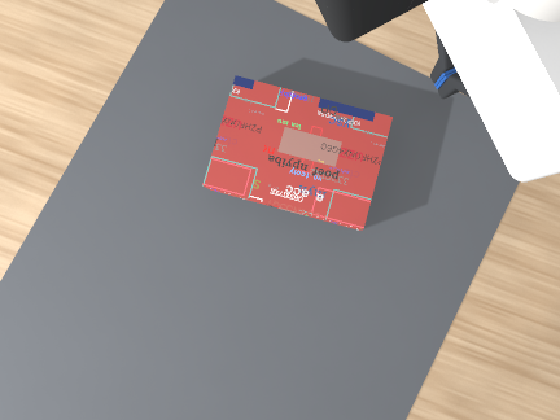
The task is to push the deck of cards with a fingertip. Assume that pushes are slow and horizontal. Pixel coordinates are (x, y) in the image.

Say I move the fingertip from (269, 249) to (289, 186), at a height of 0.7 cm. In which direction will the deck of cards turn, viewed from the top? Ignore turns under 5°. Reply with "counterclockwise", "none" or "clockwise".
none
